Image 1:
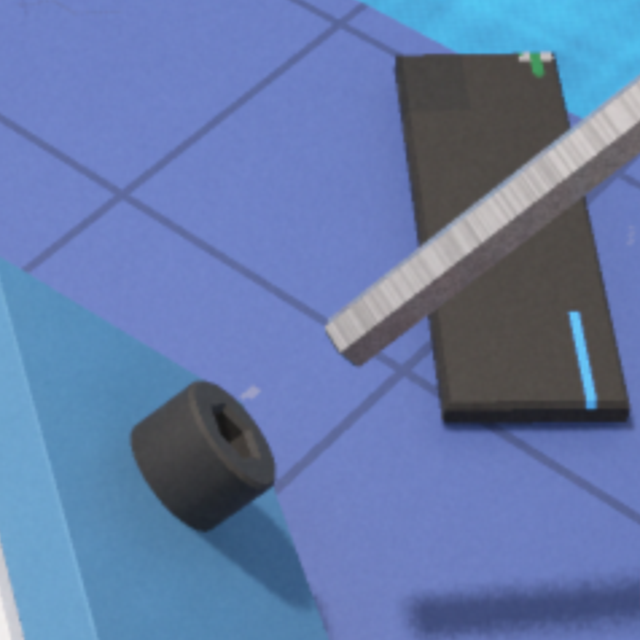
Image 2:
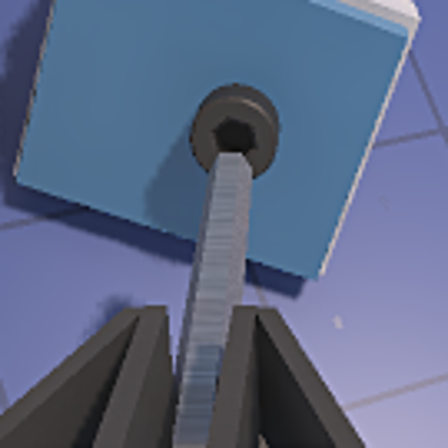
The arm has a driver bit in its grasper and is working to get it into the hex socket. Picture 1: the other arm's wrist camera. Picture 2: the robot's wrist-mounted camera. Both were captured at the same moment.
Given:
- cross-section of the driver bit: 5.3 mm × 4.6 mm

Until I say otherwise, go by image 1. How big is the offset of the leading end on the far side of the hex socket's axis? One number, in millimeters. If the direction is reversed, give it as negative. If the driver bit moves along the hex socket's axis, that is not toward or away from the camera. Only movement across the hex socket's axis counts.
0.0
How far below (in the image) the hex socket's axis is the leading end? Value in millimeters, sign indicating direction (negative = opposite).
-0.7
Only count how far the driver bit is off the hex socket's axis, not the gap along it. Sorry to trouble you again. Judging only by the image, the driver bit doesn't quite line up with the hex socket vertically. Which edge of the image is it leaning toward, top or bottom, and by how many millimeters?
Top, 0.7 mm
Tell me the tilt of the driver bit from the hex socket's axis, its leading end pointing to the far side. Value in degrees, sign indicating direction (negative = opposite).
-1
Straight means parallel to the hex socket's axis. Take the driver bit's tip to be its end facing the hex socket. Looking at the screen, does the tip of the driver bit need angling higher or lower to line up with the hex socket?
Higher
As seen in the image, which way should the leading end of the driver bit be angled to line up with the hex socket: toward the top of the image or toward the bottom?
top
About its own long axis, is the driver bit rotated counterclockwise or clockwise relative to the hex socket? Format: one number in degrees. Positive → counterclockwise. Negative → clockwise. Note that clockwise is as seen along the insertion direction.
20
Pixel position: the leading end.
[341, 345]
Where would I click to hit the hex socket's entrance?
[235, 432]
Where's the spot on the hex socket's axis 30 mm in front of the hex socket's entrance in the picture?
[512, 230]
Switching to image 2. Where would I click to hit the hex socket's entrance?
[233, 141]
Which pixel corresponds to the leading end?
[231, 169]
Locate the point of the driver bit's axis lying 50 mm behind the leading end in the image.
[206, 365]
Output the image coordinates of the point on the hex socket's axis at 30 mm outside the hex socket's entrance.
[212, 223]
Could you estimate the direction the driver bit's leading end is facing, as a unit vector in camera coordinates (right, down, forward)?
[-0.05, -0.50, 0.86]
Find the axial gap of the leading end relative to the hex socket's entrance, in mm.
12.5 mm
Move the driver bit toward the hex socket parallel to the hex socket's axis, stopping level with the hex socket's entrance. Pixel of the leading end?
[238, 139]
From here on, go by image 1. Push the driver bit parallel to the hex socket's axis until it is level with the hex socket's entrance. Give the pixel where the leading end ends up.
[231, 425]
